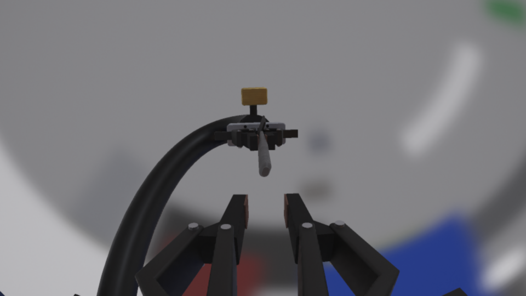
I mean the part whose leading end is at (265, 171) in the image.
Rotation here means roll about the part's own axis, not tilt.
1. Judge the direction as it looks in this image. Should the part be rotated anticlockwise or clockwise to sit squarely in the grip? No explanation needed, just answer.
Anticlockwise
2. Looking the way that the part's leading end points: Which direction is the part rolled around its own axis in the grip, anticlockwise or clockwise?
Anticlockwise
